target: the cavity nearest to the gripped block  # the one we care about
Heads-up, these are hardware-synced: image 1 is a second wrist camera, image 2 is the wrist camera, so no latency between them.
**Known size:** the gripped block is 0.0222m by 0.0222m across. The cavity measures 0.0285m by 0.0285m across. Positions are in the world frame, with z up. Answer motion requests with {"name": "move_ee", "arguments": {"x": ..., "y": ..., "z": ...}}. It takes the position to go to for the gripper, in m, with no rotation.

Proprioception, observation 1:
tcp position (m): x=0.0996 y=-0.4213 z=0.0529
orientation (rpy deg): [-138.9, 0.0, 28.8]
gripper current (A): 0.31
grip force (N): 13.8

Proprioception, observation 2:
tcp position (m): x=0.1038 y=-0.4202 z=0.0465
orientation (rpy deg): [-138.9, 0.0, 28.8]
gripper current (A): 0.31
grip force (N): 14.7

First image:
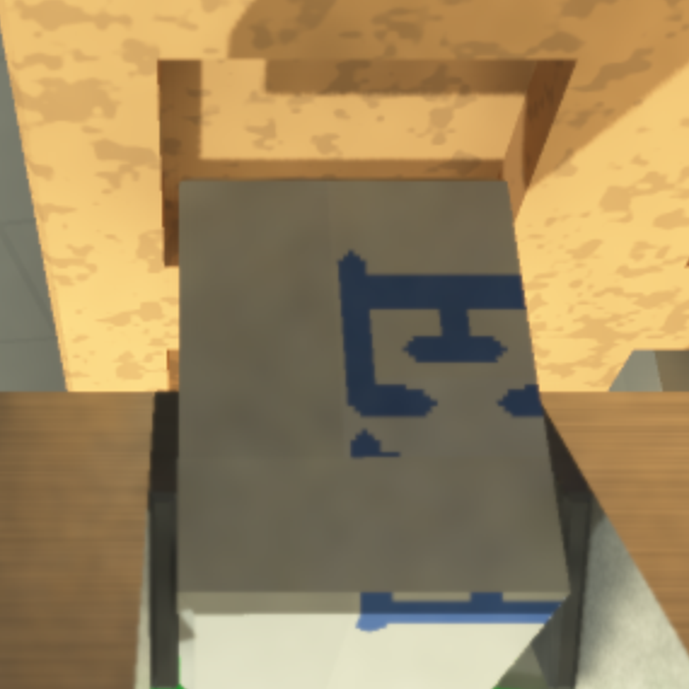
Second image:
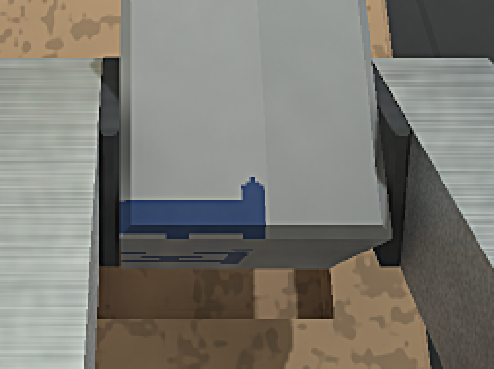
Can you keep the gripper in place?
{"name": "move_ee", "arguments": {"x": 0.1038, "y": -0.4202, "z": 0.0465}}
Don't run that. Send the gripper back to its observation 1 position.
{"name": "move_ee", "arguments": {"x": 0.0996, "y": -0.4213, "z": 0.0529}}
